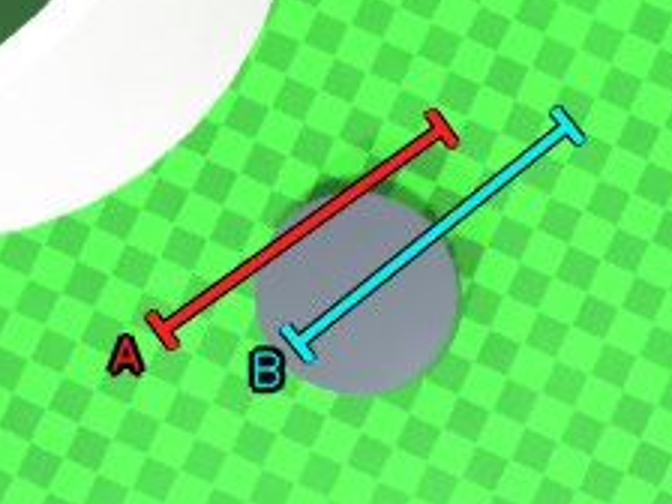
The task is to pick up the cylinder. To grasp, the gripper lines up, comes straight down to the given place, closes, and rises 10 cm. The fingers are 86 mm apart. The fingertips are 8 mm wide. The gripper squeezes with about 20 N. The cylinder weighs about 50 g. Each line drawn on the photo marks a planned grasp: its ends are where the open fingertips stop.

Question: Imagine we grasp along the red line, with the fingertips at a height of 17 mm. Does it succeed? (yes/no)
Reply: no
